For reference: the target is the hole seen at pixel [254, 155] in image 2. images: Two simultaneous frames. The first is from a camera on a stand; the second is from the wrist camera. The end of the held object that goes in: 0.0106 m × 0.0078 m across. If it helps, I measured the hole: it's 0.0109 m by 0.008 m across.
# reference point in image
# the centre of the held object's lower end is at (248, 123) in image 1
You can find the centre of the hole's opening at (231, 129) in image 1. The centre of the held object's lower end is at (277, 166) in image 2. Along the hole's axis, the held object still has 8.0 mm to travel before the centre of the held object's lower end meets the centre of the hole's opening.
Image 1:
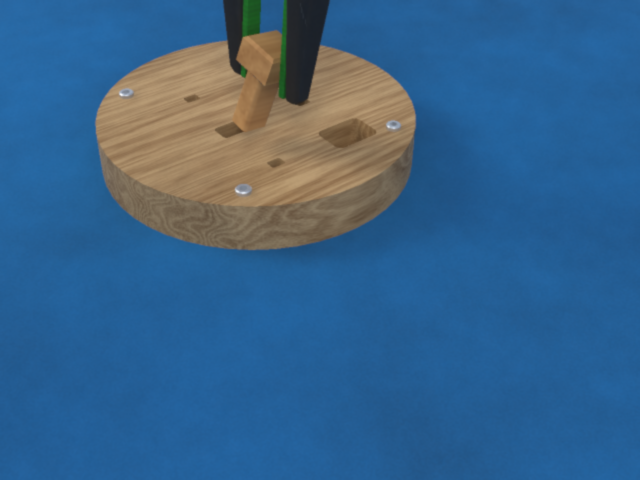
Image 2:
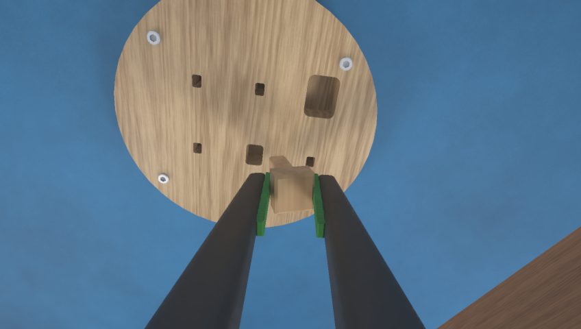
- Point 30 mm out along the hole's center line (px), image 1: (227, 53)
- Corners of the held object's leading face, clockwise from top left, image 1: (232, 121), (252, 115), (263, 126), (244, 132)
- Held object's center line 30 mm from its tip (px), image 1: (272, 51)
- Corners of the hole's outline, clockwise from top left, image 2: (246, 143), (263, 145), (261, 166), (245, 164)
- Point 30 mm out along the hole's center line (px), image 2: (245, 189)
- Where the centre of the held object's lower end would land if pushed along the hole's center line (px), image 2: (278, 158)
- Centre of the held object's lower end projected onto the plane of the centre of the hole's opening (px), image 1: (249, 143)
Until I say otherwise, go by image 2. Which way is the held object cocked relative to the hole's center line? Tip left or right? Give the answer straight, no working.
Left
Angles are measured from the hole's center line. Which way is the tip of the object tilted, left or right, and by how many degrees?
Left, 13 degrees
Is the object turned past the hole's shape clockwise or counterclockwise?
counterclockwise
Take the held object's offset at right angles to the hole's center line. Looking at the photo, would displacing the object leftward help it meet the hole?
Yes
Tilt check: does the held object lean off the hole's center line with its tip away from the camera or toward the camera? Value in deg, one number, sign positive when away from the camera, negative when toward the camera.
13
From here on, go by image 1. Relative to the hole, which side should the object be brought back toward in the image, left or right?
Left
